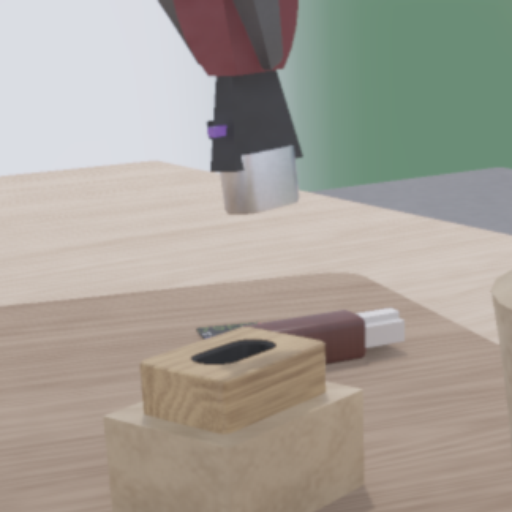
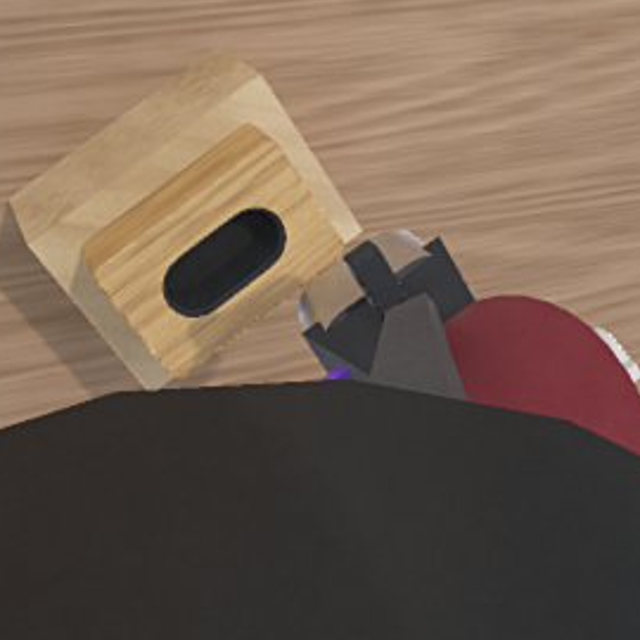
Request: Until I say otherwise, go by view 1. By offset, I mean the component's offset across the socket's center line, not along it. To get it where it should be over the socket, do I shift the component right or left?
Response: left
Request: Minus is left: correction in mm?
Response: -7.7 mm
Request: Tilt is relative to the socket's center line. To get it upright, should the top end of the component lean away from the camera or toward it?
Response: toward
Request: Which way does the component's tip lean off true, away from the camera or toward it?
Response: Toward
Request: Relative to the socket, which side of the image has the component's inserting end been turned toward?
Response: Right
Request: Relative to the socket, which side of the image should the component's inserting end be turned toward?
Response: Left
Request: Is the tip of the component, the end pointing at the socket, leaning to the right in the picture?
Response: Yes
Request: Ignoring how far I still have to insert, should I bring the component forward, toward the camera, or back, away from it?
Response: I should bring it forward.
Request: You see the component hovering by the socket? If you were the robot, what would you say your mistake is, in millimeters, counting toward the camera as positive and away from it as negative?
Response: -9.7 mm
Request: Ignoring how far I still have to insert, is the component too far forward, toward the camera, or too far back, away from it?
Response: It's too far back.
